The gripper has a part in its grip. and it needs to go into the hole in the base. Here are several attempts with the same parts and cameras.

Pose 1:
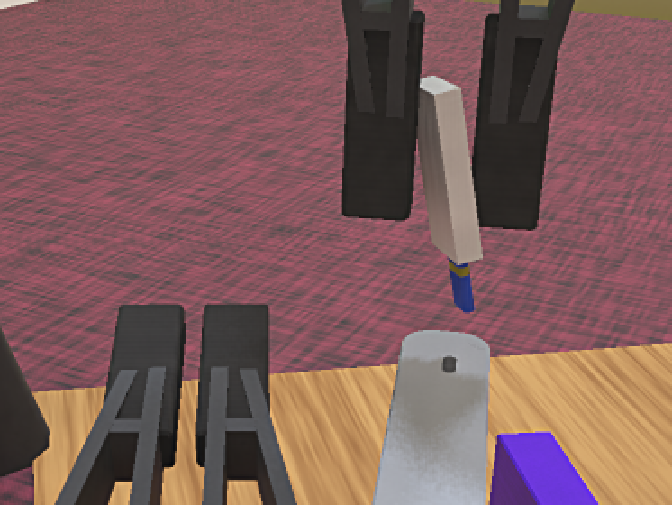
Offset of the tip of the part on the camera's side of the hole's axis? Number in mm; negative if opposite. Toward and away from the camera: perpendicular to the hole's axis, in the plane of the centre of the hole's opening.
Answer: -3.2

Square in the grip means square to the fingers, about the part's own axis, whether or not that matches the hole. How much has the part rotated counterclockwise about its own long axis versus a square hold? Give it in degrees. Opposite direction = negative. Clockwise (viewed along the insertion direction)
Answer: 23

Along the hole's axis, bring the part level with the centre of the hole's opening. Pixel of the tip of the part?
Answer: (459, 356)

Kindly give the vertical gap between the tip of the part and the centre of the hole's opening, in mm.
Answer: 8.7 mm

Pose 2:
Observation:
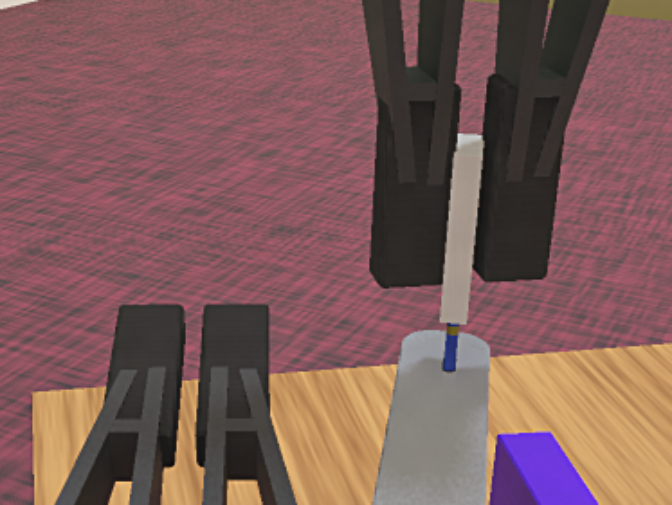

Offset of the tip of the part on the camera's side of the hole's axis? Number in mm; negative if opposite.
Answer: 0.0

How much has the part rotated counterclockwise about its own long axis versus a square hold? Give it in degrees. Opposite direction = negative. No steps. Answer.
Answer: -20

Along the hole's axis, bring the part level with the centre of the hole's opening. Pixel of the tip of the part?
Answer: (449, 364)

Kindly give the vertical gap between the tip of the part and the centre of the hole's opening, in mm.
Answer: 0.2 mm

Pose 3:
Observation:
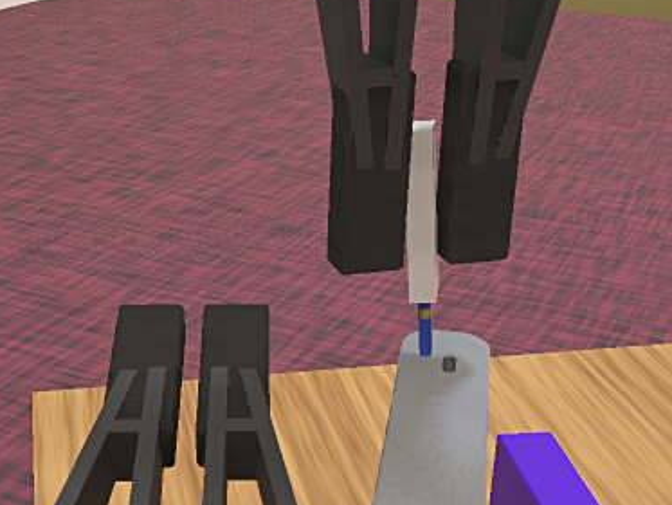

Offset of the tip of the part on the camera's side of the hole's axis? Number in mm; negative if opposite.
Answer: -0.5

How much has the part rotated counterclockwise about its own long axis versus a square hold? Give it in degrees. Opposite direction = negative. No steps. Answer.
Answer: -26

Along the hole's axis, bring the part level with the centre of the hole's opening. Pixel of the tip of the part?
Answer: (425, 360)

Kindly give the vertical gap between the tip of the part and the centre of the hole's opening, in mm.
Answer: 1.7 mm

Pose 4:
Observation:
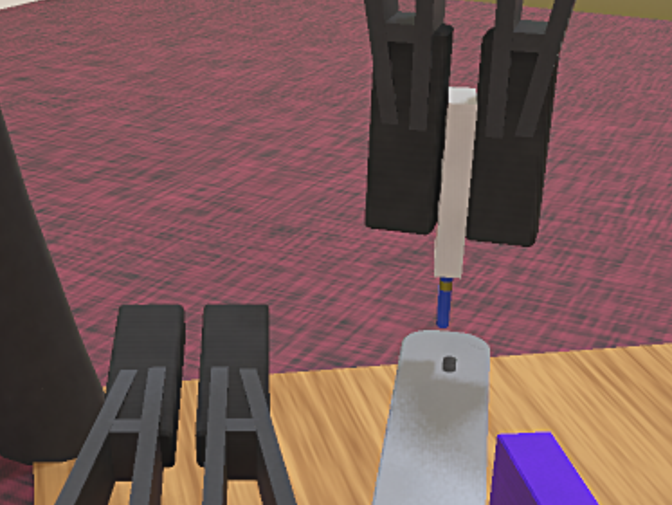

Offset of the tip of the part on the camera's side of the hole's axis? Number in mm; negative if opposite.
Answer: -1.0

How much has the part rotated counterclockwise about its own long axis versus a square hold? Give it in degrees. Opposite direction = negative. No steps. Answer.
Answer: 10

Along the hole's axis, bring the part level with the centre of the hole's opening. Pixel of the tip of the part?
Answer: (439, 360)

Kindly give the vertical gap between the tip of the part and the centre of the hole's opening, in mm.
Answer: 6.8 mm

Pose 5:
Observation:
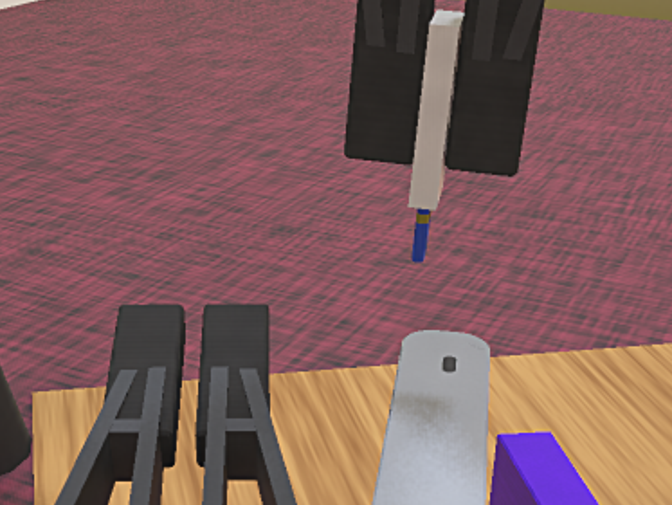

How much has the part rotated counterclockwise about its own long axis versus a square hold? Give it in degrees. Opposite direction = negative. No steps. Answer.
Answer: -2

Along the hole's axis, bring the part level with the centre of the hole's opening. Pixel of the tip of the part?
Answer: (410, 363)

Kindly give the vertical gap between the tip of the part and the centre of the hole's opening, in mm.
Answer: 18.1 mm

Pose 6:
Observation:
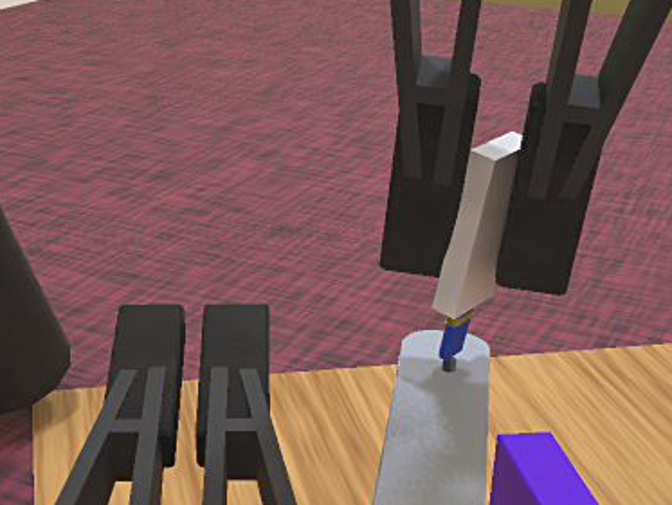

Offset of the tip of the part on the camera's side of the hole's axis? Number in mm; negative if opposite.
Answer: 0.1

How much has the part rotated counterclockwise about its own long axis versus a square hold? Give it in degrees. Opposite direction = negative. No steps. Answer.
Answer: -30

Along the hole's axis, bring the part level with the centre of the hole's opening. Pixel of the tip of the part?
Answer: (449, 364)

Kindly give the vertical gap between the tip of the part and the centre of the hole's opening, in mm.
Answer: 2.1 mm

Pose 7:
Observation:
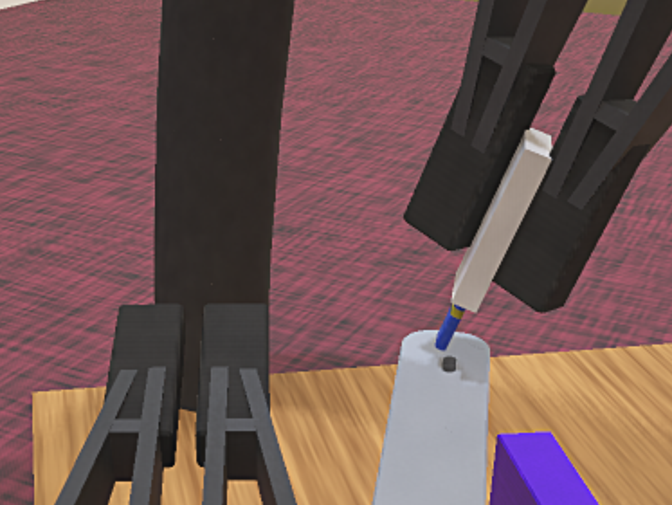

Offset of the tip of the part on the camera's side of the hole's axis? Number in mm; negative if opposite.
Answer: -1.2

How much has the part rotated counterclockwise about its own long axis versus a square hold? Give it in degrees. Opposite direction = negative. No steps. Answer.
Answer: 31

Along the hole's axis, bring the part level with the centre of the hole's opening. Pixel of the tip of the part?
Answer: (439, 359)

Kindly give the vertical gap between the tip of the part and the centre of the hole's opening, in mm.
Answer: 3.0 mm

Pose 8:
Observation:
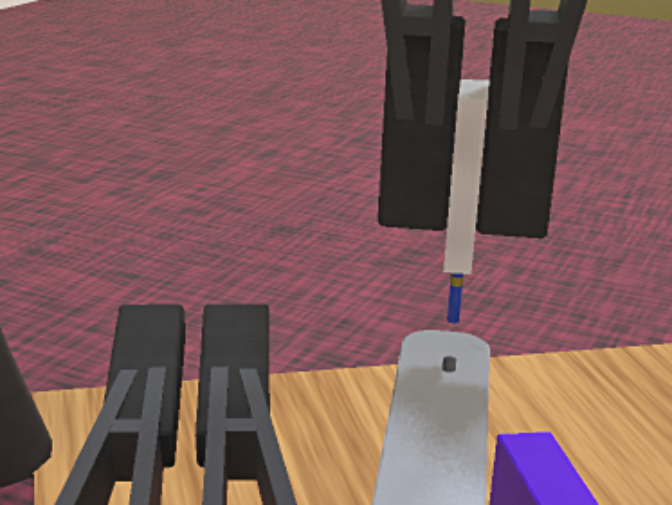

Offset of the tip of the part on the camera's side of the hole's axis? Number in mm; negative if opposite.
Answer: 0.0

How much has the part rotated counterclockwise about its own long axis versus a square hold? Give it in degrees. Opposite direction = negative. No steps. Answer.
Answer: 0

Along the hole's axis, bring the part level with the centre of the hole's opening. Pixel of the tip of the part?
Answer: (449, 364)

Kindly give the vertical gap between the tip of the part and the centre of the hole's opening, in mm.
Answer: 8.3 mm
